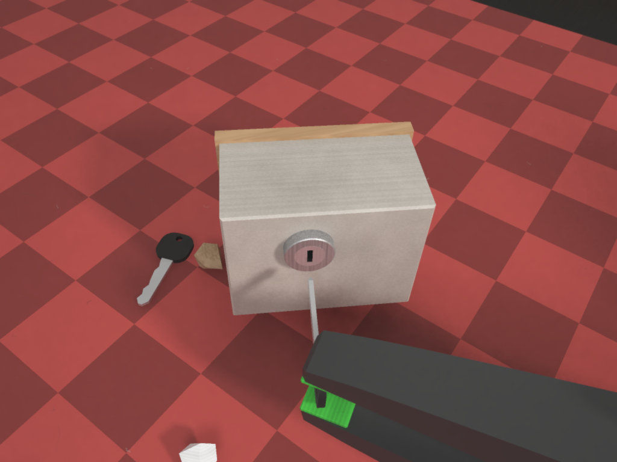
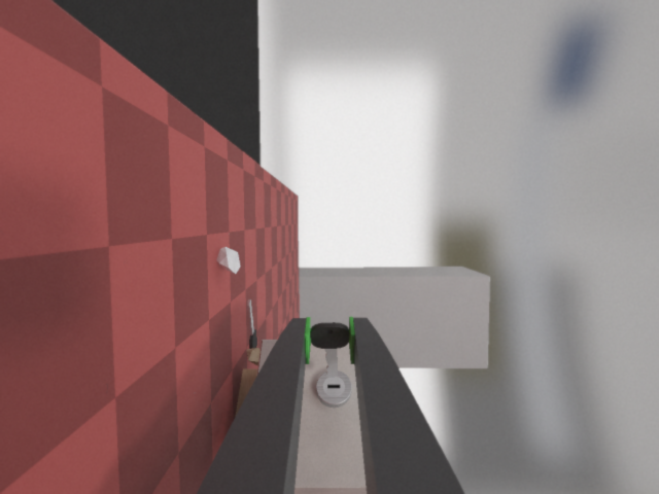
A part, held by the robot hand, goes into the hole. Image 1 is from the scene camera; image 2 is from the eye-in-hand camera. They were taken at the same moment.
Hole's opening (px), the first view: [309, 256]
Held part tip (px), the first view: [310, 279]
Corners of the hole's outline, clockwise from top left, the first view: [307, 250], [312, 250], [312, 261], [306, 262]
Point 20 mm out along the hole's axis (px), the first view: [315, 294]
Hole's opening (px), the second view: [334, 386]
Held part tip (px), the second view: [331, 376]
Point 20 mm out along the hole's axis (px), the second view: [334, 371]
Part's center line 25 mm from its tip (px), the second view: [330, 354]
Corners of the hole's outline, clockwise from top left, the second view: [327, 384], [340, 384], [340, 388], [327, 388]
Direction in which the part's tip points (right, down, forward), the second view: [0.03, 0.72, 0.70]
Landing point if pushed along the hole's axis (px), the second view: [331, 384]
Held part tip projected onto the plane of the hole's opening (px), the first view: [307, 258]

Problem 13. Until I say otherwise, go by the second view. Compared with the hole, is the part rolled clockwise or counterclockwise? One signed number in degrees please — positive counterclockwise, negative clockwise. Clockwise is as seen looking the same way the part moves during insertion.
0

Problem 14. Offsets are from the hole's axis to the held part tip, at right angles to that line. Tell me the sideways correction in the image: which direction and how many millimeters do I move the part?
Right, 1 mm

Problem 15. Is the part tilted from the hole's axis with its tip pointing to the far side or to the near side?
Near side

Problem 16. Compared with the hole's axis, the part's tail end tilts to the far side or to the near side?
Far side

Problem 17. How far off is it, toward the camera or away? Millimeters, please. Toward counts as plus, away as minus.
-1 mm

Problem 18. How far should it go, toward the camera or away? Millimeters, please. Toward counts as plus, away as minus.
+1 mm

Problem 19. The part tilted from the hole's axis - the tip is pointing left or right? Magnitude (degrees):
2° right

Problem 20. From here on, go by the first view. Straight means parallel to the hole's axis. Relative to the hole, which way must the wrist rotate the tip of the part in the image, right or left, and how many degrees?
Left, 2 degrees

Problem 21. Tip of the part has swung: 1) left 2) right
2
